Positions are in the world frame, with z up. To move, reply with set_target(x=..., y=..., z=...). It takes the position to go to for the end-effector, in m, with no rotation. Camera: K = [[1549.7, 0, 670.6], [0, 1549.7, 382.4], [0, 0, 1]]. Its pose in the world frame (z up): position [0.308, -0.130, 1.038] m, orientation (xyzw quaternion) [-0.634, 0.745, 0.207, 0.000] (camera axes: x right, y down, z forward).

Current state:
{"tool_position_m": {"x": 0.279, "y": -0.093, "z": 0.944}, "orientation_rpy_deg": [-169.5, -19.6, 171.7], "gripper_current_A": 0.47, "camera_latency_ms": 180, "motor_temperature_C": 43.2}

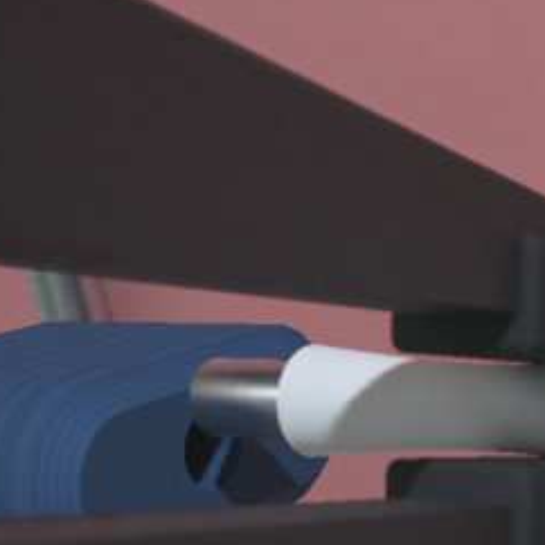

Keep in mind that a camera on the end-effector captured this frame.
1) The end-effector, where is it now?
{"x": 0.279, "y": -0.093, "z": 0.944}
